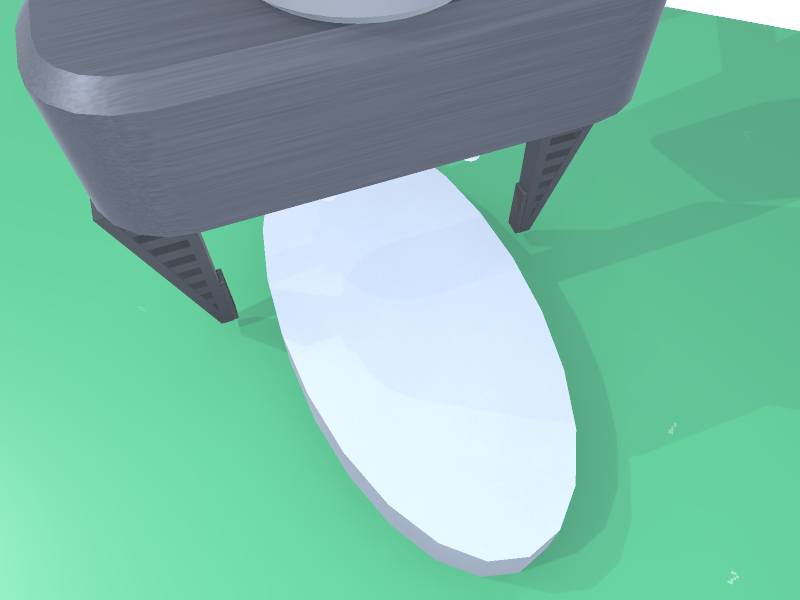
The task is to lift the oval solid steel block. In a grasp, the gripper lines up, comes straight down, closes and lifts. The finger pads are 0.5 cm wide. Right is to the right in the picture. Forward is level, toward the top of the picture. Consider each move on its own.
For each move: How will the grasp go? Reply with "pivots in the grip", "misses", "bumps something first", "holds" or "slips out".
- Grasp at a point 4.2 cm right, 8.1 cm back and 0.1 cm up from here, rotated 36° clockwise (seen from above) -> bumps something first
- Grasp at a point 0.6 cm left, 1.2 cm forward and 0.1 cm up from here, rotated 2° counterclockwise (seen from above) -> pivots in the grip
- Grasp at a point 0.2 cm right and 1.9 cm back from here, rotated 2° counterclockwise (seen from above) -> holds
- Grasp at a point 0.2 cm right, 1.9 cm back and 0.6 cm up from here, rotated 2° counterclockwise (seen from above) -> holds
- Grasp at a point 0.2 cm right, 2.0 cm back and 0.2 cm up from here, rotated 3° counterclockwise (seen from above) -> holds
